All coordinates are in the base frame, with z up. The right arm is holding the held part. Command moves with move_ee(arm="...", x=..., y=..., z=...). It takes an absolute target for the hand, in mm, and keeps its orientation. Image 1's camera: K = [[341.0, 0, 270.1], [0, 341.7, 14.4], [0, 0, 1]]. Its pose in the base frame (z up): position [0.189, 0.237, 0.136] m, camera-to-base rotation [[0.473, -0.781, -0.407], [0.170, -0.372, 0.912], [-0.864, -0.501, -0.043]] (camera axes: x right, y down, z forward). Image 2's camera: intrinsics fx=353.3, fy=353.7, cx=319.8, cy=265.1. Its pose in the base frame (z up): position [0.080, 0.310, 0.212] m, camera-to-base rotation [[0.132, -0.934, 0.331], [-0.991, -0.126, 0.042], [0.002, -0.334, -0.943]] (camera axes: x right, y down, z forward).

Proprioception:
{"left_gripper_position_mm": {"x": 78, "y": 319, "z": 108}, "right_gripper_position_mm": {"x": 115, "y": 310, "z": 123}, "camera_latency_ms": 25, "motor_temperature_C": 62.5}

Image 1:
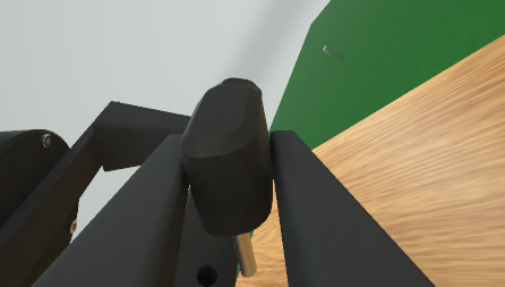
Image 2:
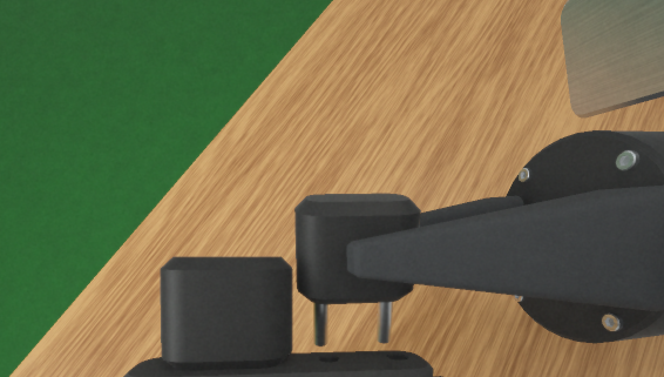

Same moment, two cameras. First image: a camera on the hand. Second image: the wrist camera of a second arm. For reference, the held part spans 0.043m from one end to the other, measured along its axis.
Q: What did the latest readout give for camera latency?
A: 25 ms
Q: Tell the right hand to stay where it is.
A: move_ee(arm="right", x=115, y=310, z=123)
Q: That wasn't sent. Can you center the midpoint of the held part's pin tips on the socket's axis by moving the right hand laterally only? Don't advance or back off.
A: move_ee(arm="right", x=111, y=307, z=133)
